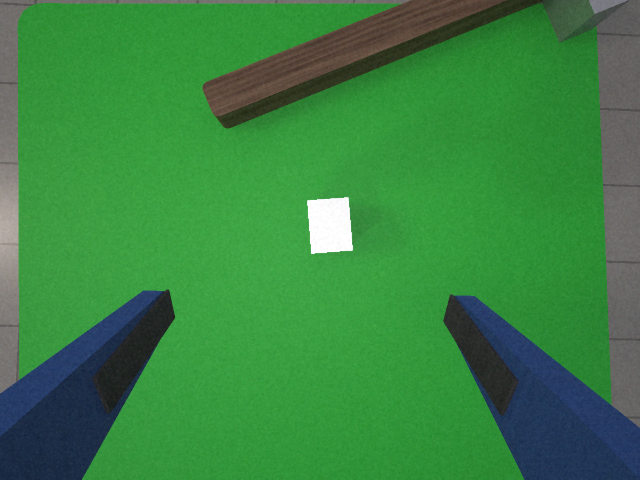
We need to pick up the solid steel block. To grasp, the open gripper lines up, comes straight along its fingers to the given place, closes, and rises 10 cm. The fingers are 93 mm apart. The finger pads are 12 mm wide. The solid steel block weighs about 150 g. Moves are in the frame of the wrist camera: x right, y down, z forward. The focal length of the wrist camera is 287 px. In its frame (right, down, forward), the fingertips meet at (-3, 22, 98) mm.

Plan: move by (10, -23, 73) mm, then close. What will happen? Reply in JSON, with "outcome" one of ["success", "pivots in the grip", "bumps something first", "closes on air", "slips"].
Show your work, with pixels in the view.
Open fingertips: (252, 237) and (409, 240)
Their height above the table: 15 mm
Way in: clear.
The fingers overlap it by 16 mm from their tips.
Width at the pads: 23 mm
Once gripped, the pads press on it head-on.
Weight: about 150 g
Center of mass: (328, 227)
The pads can hold that.
Answer: {"outcome": "success"}
